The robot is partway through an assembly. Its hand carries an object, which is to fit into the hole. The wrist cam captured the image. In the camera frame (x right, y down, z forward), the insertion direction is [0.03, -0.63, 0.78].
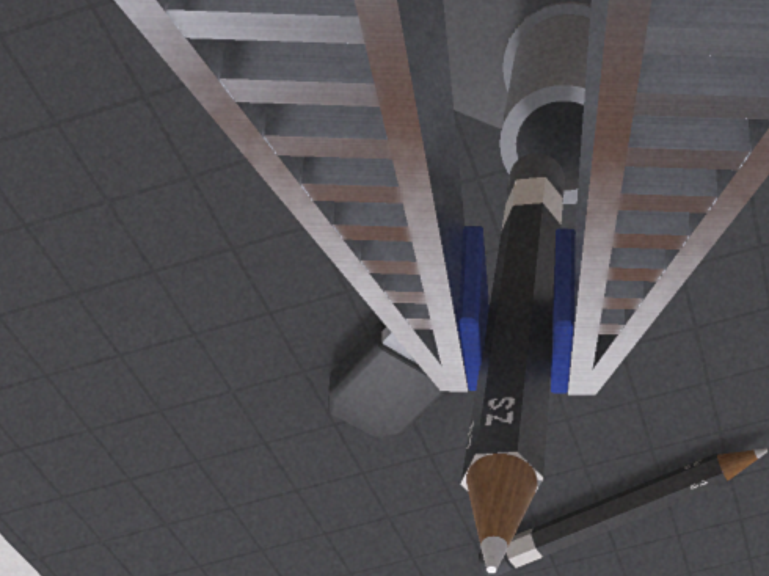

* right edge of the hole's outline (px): (612,151)
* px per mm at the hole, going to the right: 5.7
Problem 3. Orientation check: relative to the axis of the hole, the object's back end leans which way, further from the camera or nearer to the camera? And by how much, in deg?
2 degrees nearer
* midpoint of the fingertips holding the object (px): (519,349)
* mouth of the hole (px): (564,147)
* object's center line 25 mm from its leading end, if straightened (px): (528,254)
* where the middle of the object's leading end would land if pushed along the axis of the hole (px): (540,151)
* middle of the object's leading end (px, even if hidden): (537,176)
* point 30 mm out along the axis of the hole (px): (558,234)
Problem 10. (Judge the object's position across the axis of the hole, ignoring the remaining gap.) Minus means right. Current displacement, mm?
4.2 mm
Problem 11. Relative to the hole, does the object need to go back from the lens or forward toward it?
Forward toward the lens, 1.3 mm.
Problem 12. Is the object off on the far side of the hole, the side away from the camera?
Yes
